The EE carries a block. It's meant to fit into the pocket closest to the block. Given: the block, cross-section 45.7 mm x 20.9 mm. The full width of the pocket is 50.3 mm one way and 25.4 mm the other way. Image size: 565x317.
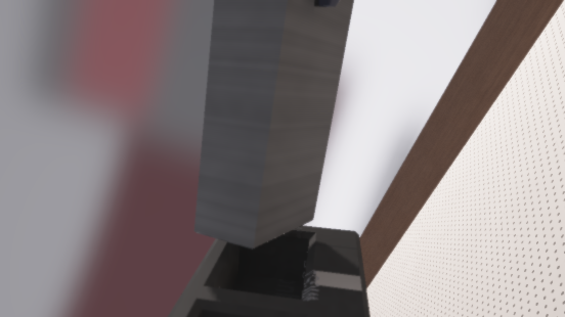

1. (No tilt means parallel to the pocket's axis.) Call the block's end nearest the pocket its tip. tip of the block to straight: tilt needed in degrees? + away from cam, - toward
+4°

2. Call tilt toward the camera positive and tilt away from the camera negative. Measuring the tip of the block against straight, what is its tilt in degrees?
+4°

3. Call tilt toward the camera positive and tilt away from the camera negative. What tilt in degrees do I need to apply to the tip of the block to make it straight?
-4°

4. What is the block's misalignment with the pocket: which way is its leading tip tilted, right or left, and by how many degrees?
Left, 3 degrees

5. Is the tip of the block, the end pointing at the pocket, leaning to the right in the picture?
No

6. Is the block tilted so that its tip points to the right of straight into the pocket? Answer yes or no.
no

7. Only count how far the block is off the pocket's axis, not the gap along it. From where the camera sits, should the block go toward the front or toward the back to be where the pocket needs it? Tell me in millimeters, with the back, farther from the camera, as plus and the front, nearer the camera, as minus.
-9 mm

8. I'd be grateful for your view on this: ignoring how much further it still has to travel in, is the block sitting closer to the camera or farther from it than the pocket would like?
farther

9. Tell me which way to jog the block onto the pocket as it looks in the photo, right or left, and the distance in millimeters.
Right, 4 millimeters

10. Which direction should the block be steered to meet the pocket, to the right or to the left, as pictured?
It should be steered to the right.
